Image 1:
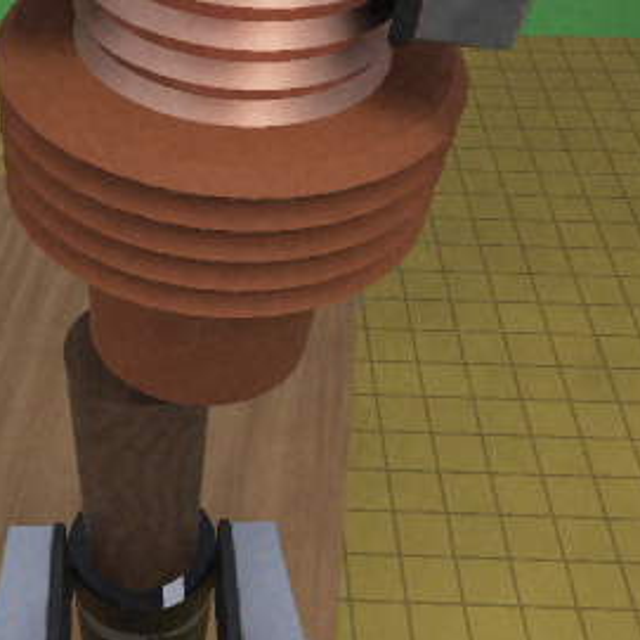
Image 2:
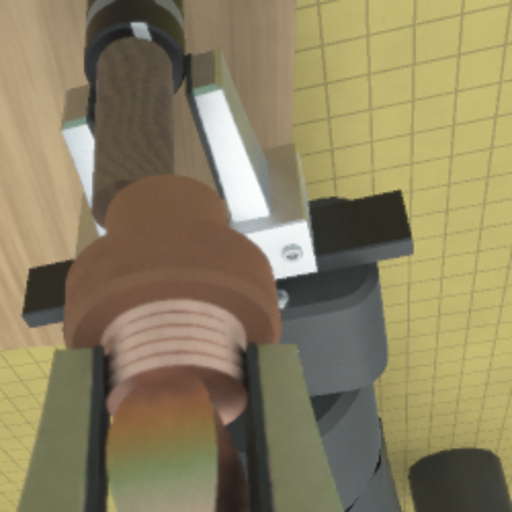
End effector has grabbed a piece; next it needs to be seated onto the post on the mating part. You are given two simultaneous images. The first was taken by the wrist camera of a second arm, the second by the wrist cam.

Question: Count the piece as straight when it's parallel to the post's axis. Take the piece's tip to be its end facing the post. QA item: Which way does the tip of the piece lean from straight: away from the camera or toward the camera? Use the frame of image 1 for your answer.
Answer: The tip leans 3° toward the camera.

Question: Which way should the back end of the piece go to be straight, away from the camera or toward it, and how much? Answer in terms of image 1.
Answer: Toward the camera, 3 degrees.

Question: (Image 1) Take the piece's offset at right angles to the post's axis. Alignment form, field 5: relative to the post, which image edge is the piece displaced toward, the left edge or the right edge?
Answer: Right edge

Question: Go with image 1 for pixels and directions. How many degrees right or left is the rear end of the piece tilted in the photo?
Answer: 3° right.

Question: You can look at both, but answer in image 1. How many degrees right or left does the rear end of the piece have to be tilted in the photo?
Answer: 3° left.
